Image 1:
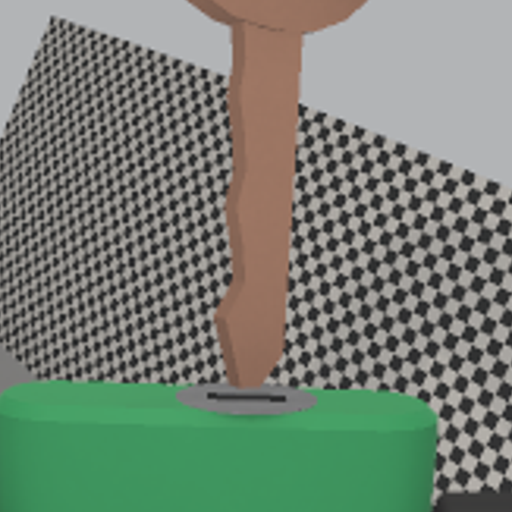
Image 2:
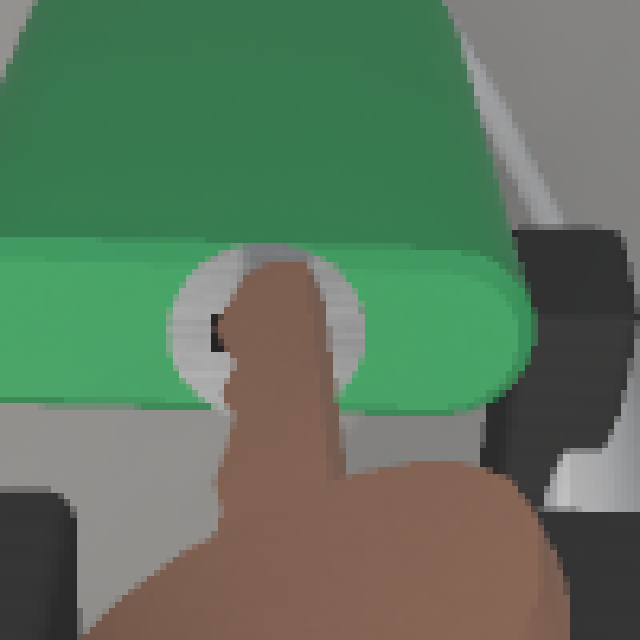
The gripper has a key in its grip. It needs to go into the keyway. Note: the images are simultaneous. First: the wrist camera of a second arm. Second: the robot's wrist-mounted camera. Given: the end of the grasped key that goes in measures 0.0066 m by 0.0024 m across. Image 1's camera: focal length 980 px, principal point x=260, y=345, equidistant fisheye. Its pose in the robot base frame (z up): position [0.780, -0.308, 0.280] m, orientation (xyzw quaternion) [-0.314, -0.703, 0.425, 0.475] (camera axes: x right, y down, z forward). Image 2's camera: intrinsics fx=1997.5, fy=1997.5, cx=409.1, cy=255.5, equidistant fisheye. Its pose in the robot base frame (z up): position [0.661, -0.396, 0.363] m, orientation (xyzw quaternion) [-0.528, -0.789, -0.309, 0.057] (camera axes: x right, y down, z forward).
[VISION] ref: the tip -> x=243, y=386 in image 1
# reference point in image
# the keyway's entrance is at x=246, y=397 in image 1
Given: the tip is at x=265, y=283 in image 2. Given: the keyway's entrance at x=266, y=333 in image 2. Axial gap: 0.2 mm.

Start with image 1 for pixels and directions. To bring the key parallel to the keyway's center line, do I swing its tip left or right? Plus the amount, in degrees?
1.4° right
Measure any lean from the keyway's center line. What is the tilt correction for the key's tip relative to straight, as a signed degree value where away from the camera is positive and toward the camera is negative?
+3.1°
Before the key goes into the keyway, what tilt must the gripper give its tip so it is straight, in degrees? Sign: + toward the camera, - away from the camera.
-3.1°
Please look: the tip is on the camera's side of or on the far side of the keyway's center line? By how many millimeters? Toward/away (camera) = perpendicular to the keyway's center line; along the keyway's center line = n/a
3.6 mm to the far side
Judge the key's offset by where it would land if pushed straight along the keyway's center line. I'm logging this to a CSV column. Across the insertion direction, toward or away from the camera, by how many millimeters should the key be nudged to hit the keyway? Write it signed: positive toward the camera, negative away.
3.6
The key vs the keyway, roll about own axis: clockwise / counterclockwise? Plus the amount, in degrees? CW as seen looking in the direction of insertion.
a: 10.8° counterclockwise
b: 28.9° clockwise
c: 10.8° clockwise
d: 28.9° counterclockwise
d
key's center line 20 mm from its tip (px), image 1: x=257, y=168
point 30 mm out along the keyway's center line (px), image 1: x=259, y=55
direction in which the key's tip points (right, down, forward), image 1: [-0.06, 0.99, 0.12]
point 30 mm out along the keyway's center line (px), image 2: x=264, y=595
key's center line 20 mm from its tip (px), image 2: x=273, y=421
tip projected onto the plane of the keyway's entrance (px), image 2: x=265, y=282
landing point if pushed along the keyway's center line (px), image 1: x=243, y=388
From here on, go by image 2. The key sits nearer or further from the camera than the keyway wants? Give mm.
Nearer, 3.6 mm.
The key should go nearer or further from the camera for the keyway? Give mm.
Further, 3.6 mm.
